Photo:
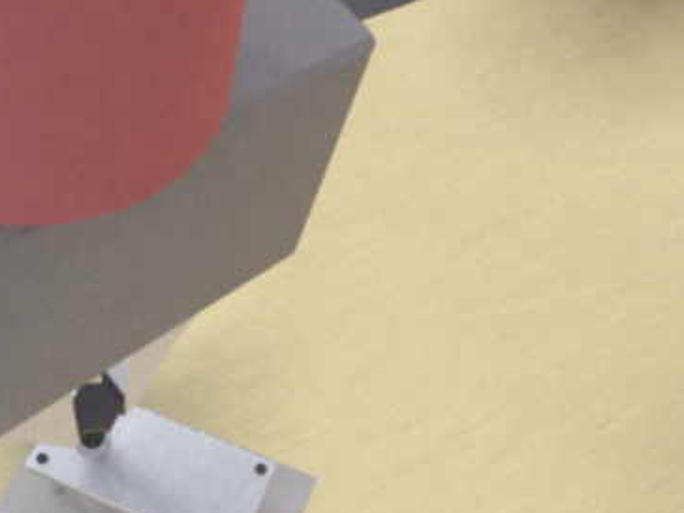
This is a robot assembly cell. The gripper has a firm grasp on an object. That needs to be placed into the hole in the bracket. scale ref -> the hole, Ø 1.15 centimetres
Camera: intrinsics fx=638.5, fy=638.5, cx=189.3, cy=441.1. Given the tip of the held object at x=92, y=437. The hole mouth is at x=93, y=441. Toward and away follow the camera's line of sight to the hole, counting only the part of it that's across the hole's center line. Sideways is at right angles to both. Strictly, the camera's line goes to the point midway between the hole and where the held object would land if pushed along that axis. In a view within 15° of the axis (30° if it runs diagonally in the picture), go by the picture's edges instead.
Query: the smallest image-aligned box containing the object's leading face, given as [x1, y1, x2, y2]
[80, 426, 103, 449]
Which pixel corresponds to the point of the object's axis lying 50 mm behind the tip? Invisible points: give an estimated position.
x=95, y=409
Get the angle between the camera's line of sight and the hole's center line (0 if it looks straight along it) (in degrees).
28°
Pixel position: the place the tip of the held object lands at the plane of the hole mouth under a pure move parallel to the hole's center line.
x=93, y=441
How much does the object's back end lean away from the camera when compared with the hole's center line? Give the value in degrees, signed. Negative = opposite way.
-18
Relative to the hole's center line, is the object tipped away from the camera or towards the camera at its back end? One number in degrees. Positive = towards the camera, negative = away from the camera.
18
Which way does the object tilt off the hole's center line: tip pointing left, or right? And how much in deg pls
Left, 5°
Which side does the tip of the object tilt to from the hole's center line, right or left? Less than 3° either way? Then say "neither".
Left
